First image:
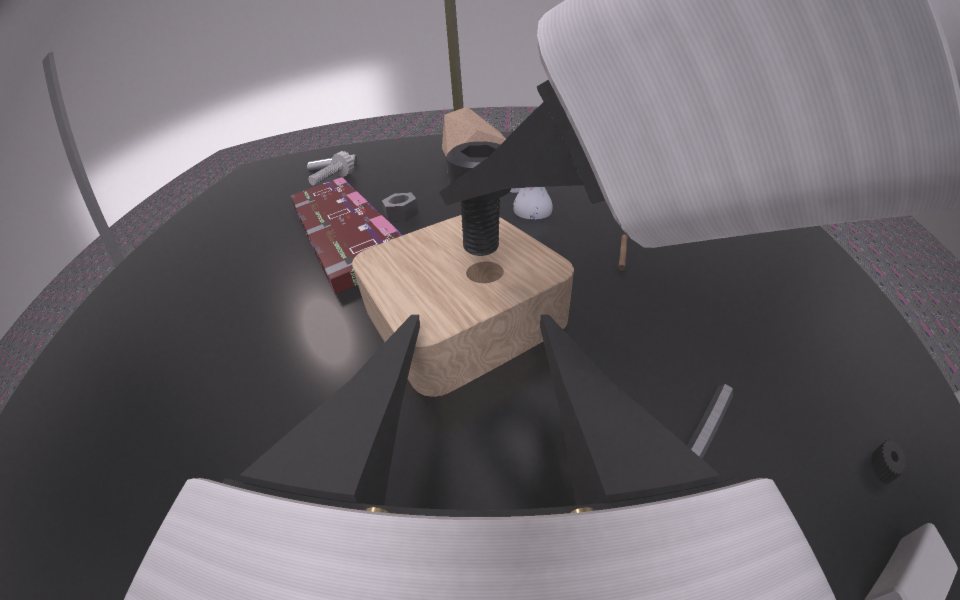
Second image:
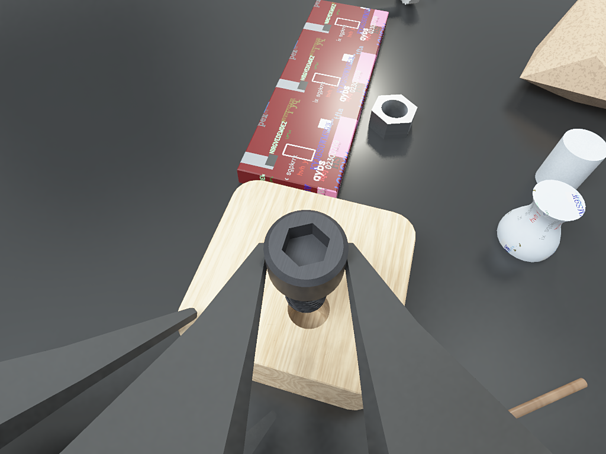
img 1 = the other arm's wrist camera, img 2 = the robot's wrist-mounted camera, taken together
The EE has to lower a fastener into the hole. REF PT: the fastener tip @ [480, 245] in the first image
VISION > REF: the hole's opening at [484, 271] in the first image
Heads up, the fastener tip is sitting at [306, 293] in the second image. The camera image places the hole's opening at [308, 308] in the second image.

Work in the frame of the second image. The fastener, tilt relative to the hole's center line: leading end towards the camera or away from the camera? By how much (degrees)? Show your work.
Leading end at [306, 293]
30 mm back along its center line: [306, 262]
If it were straight, that would be at [308, 255]
The difference has a component of 7.7 px towards the camera
At about 2.77 px/mm, that's 7.7 / 2.77 = 2.8 mm
Its tail end leans asin(2.8 / 30) = 5° that way, so its leading end points away from the camera
Answer: away, 5°

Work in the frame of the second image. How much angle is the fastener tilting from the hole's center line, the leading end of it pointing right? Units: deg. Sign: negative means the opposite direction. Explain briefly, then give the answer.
Leading end at [306, 293]
30 mm back along its center line: [306, 262]
If it were straight, that would be at [308, 255]
The difference has a component of 2.2 px left
At about 3.15 px/mm, that's 2.2 / 3.15 = 0.7 mm
Its tail end leans asin(0.7 / 30) = 1° that way, so its leading end points right
Answer: 1

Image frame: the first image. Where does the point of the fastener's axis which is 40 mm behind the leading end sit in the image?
[479, 160]

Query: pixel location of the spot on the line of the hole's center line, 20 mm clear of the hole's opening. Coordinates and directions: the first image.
[482, 234]

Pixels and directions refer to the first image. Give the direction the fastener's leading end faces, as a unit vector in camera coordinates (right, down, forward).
[0.01, 0.71, 0.70]

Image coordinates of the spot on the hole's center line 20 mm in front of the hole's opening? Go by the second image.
[310, 287]

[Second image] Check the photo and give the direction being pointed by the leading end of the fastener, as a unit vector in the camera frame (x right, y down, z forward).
[0.00, 0.47, 0.89]

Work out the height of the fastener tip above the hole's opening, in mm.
14.9 mm

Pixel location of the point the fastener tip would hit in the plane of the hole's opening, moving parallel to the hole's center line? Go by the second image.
[304, 308]

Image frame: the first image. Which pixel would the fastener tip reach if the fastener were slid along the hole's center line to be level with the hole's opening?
[482, 273]

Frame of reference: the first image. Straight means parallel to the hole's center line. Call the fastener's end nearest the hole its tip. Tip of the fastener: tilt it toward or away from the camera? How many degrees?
Toward, 5°

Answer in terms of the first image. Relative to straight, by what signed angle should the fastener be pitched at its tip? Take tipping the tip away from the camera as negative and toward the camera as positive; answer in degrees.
+5°
